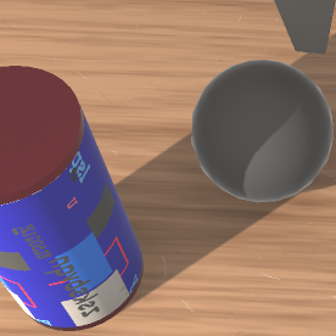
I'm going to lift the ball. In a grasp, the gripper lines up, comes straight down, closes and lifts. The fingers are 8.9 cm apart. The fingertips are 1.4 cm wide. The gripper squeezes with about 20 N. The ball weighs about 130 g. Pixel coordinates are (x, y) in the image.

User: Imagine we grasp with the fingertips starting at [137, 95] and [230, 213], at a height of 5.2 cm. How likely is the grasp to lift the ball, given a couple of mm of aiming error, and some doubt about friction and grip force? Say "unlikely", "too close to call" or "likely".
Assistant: unlikely
